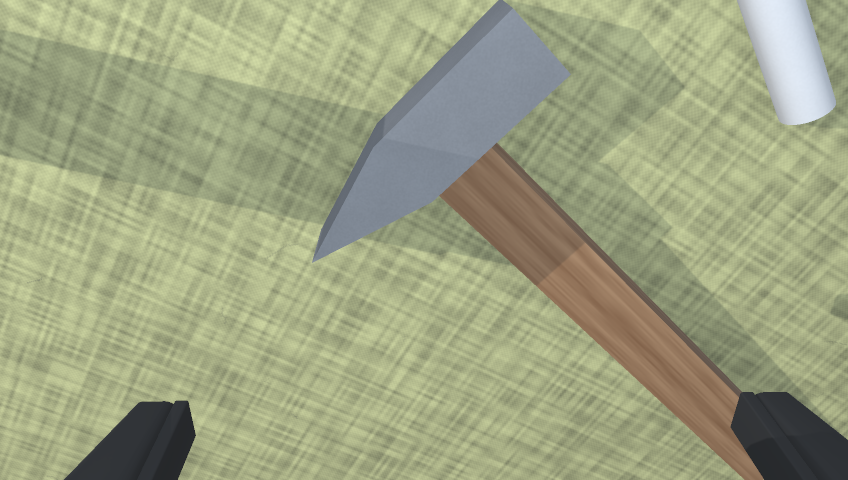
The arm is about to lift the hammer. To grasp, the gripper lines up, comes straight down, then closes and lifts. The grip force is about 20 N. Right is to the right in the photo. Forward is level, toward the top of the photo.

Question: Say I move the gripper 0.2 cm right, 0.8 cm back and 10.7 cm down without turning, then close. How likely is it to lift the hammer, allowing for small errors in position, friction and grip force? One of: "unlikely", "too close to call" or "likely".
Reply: too close to call

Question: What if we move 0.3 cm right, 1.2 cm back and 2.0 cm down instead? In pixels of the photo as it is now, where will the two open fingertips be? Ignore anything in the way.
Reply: (245, 392) and (693, 386)

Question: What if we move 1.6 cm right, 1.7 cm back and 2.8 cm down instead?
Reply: (314, 384) and (729, 378)

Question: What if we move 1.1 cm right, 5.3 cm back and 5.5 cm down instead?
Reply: (318, 420) and (644, 415)
